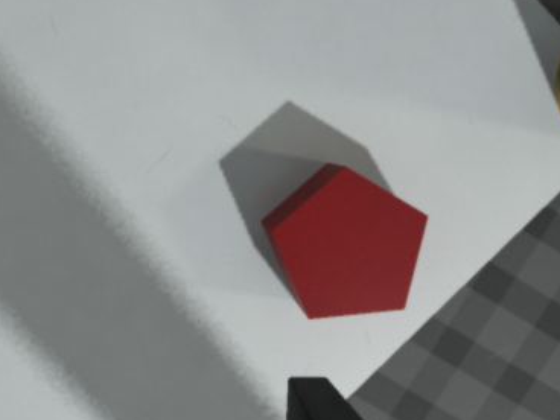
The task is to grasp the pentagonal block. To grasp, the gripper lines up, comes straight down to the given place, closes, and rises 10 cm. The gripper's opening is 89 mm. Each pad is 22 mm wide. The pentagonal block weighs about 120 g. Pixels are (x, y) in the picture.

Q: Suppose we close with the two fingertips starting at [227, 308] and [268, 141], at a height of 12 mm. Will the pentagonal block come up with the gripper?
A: No.
